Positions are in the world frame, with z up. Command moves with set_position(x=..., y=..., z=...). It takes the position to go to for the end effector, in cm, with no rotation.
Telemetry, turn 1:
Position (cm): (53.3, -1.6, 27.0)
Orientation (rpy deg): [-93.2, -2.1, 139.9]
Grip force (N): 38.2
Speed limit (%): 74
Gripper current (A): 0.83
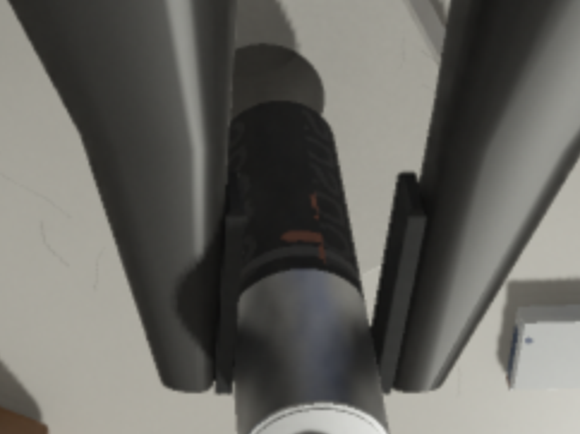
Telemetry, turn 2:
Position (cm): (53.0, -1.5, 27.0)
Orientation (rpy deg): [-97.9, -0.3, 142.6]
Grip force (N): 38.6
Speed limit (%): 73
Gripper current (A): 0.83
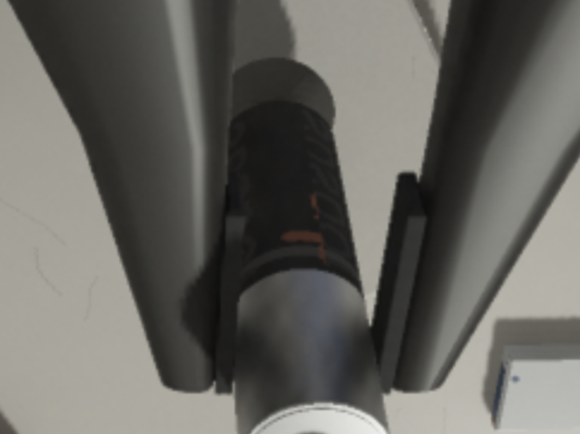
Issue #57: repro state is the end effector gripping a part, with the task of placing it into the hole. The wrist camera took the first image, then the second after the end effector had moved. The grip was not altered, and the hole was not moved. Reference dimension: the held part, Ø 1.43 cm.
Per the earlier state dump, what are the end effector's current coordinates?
(53.0, -1.5, 27.0)
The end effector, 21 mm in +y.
set_position(x=53.0, y=0.6, z=27.0)
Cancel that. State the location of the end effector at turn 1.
(53.3, -1.6, 27.0)
